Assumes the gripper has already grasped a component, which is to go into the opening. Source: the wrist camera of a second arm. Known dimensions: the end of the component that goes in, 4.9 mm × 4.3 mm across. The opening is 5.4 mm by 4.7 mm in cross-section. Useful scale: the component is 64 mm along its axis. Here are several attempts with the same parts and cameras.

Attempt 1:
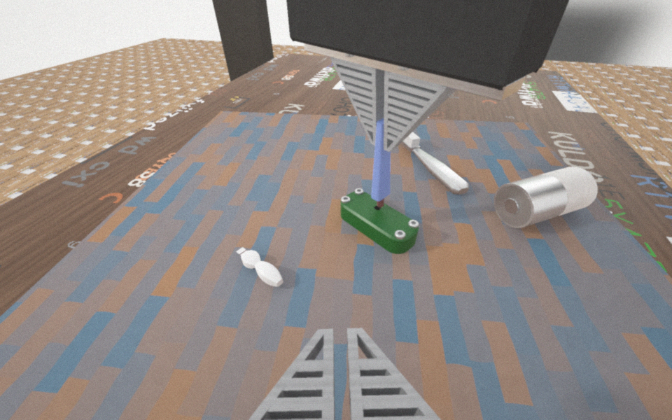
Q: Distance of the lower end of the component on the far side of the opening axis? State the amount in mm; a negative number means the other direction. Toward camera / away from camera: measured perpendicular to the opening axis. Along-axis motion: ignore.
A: -0.3
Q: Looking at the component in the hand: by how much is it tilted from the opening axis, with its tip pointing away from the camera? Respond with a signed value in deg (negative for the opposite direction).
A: 2.0
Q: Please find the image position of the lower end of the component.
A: [380, 205]
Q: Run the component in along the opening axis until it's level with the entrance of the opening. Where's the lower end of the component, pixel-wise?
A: [380, 208]
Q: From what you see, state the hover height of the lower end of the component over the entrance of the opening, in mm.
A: 2.8 mm

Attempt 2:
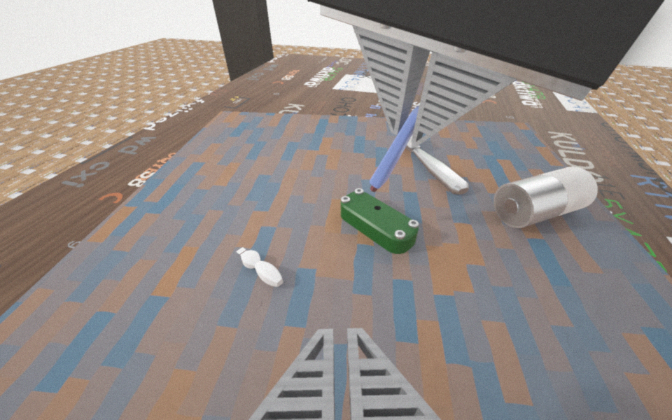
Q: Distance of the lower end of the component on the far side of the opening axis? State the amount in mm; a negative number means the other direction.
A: -5.5
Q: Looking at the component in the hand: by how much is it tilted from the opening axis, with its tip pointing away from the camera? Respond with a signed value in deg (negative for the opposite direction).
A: 12.5
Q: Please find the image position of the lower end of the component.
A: [373, 189]
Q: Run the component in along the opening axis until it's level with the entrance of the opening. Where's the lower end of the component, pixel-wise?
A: [371, 212]
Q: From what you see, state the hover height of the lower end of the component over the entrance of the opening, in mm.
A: 19.9 mm

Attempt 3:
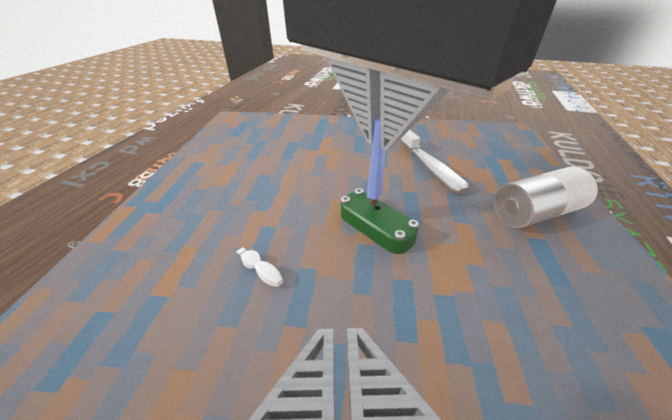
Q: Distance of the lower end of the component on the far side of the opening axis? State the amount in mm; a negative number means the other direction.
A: 2.1
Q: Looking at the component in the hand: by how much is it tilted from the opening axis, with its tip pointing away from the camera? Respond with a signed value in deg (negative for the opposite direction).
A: 0.7
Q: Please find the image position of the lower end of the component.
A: [374, 203]
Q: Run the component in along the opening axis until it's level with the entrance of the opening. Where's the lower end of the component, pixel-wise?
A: [373, 205]
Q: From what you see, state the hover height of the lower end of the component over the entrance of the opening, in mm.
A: 1.8 mm

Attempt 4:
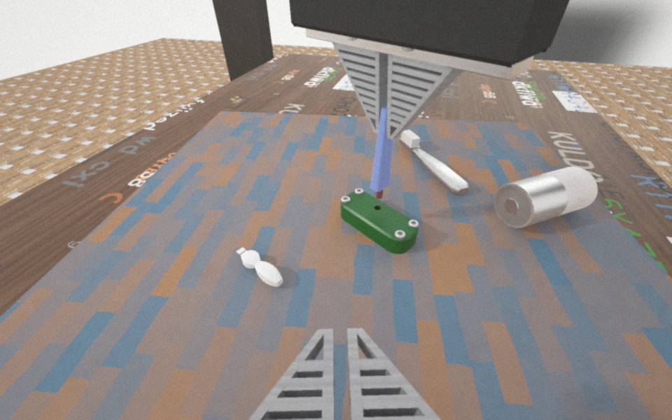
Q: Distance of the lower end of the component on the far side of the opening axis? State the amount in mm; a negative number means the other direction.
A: 0.0
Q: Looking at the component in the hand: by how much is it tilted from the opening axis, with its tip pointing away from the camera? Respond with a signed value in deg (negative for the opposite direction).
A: 0.0
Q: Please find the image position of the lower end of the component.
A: [378, 197]
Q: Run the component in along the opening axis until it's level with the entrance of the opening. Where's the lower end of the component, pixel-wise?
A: [377, 207]
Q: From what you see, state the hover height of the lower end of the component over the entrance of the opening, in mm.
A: 9.7 mm

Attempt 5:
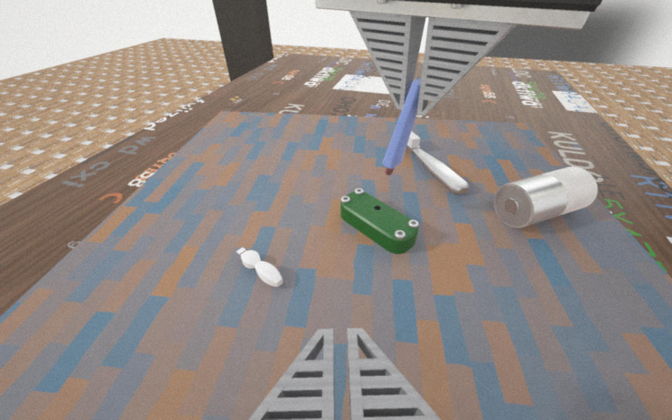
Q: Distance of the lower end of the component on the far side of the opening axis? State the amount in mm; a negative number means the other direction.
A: 6.8
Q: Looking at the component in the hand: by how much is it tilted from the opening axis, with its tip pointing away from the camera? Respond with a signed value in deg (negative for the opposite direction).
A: 7.1
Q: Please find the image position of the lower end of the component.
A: [388, 173]
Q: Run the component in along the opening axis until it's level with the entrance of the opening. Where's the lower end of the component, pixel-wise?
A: [384, 202]
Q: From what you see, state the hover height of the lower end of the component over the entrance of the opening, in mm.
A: 25.9 mm

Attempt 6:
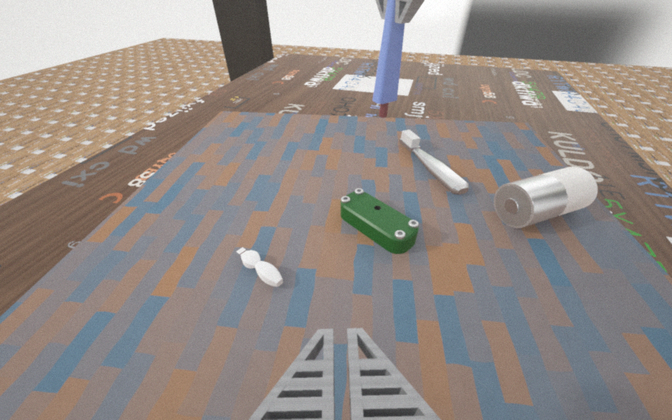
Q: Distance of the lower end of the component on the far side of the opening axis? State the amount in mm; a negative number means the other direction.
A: 2.7
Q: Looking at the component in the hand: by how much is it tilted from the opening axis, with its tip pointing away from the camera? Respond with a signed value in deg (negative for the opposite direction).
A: 1.1
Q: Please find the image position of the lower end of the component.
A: [382, 116]
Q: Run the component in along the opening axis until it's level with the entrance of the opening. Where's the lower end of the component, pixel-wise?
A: [373, 205]
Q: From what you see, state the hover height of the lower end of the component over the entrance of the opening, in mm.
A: 67.2 mm

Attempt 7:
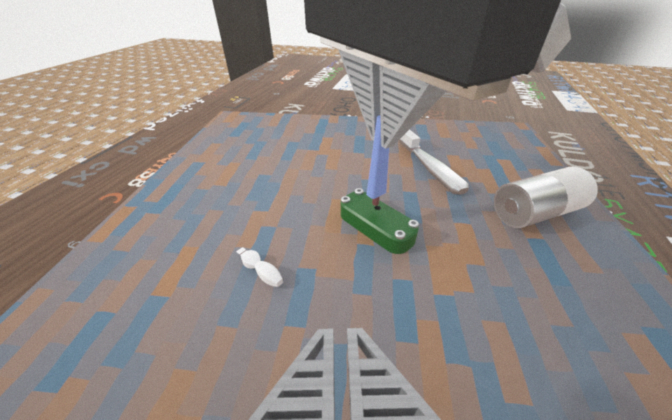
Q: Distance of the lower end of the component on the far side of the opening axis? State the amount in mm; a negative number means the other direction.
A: -1.9
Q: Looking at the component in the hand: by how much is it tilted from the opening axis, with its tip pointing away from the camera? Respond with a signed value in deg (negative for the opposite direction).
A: 0.0
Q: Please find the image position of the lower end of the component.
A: [375, 203]
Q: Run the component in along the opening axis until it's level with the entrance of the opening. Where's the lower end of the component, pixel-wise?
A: [374, 209]
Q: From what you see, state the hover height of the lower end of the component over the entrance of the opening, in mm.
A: 5.0 mm

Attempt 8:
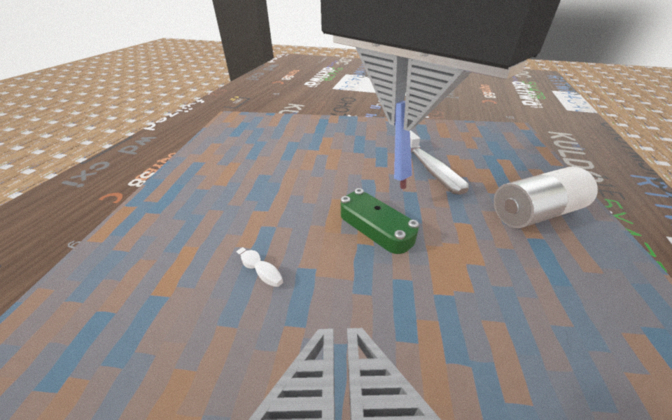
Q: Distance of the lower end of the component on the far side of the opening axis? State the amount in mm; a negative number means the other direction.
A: 26.4
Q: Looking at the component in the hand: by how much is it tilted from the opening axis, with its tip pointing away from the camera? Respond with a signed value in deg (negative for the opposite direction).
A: -7.4
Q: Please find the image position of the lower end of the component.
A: [403, 187]
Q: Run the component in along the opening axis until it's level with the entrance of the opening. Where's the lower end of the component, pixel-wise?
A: [402, 189]
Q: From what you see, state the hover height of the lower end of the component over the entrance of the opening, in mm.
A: 2.0 mm
